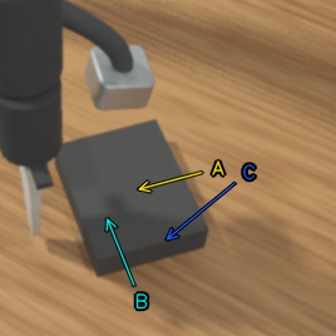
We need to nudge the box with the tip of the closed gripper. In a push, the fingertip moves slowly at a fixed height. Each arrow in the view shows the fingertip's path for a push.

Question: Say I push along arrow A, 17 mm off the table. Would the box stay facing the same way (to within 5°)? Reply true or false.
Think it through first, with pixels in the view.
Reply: The push goes from (201, 172) to (139, 189).
In the view, it goes mostly left.
The center of mass is at (127, 195).
The push's line passes through the center of mass.
Pushing left, through the center of mass, slides it with almost no turn.
Answer: true
